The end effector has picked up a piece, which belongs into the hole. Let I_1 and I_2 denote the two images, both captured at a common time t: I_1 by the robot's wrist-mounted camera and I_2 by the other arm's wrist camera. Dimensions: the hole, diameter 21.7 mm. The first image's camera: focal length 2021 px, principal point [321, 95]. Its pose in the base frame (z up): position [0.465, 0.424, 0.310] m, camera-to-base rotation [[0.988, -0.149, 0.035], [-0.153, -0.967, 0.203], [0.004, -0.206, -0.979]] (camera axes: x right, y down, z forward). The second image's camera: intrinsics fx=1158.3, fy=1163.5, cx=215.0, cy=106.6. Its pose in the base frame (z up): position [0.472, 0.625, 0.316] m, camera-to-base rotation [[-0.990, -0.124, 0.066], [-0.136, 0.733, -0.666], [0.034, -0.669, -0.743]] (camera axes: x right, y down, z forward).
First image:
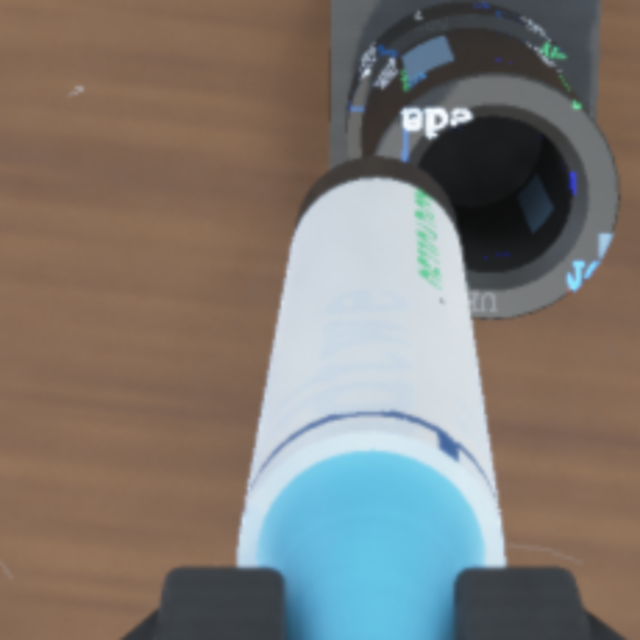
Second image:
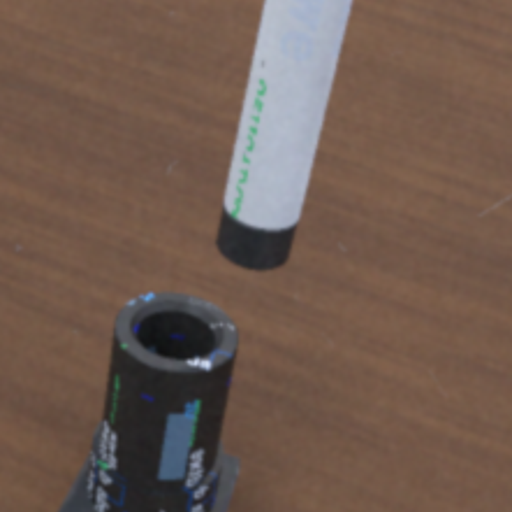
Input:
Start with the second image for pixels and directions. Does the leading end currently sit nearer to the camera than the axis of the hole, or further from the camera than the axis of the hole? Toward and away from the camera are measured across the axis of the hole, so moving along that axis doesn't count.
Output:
nearer
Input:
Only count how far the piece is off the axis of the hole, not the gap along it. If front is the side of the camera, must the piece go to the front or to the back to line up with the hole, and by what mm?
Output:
To the back, 6 mm.
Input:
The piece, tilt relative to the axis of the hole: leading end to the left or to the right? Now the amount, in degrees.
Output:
left, 2°
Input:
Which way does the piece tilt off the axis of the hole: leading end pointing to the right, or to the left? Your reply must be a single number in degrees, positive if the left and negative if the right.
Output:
2
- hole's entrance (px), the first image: [493, 198]
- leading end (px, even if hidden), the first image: [376, 233]
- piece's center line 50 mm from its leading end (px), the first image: [374, 365]
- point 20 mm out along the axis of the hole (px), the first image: [506, 235]
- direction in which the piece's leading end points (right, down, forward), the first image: [0.03, -0.18, 0.98]
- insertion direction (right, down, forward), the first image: [0.00, -0.18, 0.98]
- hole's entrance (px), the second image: [177, 329]
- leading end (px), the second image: [252, 250]
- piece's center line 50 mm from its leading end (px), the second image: [292, 73]
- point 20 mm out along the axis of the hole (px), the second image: [186, 268]
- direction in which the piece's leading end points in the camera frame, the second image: [-0.17, 0.88, 0.45]
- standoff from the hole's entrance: 33 mm
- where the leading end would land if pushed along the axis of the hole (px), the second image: [232, 353]
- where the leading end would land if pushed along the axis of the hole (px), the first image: [369, 172]
